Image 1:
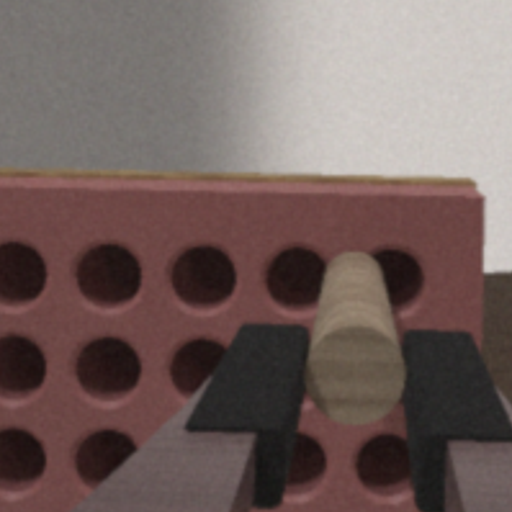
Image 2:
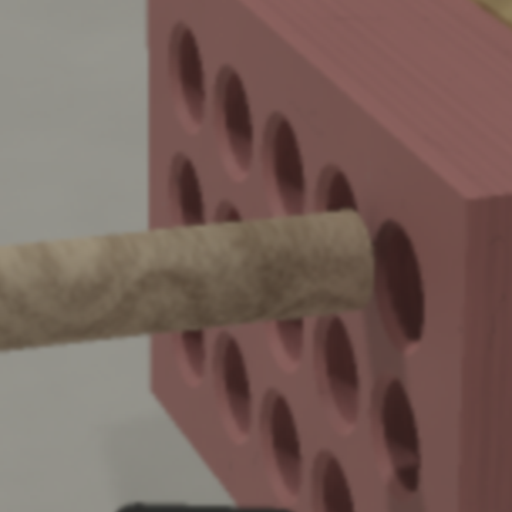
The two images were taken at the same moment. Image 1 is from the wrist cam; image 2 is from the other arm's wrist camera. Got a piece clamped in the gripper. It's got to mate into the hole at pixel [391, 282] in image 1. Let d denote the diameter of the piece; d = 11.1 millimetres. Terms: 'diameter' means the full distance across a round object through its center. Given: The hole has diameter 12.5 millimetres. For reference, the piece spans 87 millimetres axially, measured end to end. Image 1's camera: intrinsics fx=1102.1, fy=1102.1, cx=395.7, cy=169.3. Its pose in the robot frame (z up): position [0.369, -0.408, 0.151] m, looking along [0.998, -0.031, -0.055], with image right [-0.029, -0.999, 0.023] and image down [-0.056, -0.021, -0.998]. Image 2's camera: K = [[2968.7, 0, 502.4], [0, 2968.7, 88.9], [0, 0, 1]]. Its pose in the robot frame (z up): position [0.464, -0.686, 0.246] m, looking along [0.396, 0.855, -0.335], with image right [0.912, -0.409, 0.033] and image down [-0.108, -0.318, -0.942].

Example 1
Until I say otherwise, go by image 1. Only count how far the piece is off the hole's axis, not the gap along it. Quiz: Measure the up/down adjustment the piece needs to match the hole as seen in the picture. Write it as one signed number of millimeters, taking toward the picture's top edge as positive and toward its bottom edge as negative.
-0.7 mm
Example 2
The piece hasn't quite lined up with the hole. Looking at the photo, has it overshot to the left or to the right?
It has overshot to the left.
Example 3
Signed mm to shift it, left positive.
-7.3 mm
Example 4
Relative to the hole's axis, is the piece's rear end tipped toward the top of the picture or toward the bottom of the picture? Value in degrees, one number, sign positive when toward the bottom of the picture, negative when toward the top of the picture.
-2.1
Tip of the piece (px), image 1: (353,280)
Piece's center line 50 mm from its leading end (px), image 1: (354,322)
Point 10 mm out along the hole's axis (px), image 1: (393,290)
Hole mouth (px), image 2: (398,287)
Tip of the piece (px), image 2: (354,260)
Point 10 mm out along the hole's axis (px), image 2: (311,299)
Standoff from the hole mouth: 2.2 mm
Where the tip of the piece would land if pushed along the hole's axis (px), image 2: (372,257)
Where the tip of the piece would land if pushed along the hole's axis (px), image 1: (353,278)
